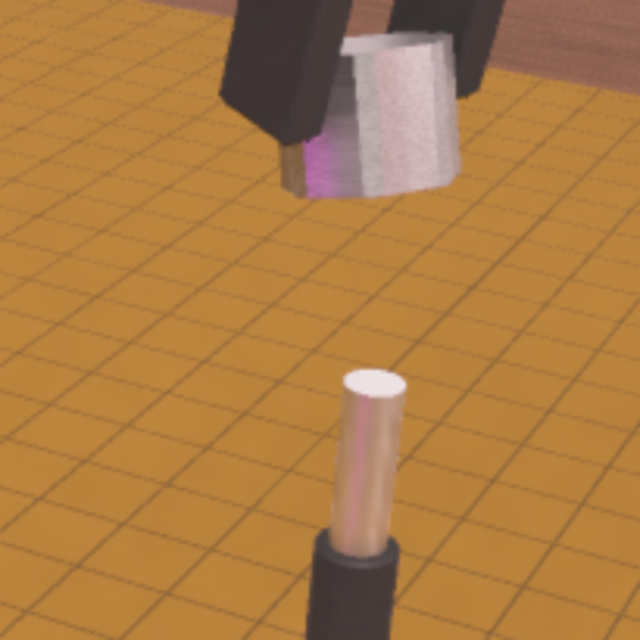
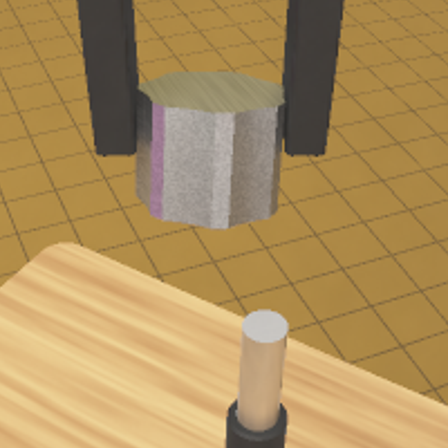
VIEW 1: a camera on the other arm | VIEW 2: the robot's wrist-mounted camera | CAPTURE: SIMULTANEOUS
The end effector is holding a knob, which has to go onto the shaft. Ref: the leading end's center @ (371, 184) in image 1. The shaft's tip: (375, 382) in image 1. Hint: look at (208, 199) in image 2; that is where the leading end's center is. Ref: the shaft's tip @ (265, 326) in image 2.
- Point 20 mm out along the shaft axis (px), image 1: (389, 246)
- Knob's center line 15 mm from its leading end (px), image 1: (362, 63)
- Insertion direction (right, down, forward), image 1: [-0.05, 0.89, 0.46]
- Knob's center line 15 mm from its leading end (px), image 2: (212, 105)
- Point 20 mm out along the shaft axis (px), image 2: (272, 241)
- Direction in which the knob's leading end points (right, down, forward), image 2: [-0.04, 0.90, 0.43]
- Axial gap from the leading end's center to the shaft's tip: 32.7 mm
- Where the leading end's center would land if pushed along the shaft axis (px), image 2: (205, 347)
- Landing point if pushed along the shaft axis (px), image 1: (347, 418)
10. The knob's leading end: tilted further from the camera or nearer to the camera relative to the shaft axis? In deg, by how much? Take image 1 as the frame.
Nearer, 11 deg
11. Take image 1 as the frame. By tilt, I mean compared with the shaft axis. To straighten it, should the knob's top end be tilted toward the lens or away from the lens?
Toward the lens, 11 degrees.
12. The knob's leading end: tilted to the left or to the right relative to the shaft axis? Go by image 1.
Right
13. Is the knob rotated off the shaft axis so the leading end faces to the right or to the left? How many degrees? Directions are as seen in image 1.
Right, 10 deg
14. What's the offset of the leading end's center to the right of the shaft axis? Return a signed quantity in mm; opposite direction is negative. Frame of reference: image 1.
-3.2
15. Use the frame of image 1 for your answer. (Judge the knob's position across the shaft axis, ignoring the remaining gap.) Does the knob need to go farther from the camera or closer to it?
Farther from the camera, by 11.7 mm.
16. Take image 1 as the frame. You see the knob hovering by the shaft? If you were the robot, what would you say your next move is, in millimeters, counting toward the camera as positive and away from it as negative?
-11.7 mm
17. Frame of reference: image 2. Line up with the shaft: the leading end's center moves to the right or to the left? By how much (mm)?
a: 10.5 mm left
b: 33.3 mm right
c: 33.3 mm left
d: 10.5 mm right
d
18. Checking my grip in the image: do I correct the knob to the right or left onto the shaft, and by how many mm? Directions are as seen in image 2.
Right, 10.5 mm
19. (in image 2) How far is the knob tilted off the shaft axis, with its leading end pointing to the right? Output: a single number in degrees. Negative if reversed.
-1
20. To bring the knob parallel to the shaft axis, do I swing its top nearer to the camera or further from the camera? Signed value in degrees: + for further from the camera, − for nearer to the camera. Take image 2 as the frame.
-15
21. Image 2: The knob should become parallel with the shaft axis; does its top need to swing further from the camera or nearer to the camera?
Nearer
